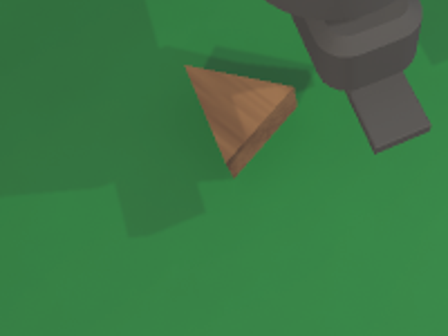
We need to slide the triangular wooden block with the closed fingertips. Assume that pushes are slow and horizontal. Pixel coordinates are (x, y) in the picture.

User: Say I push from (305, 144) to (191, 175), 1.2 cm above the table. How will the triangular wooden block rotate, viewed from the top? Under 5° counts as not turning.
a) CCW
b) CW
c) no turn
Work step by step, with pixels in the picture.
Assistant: In the picture, it goes mostly left.
The center of mass is at (238, 113).
The push's line passes below the center of mass.
Pushing left, below the center of mass, turns it clockwise.
Answer: b
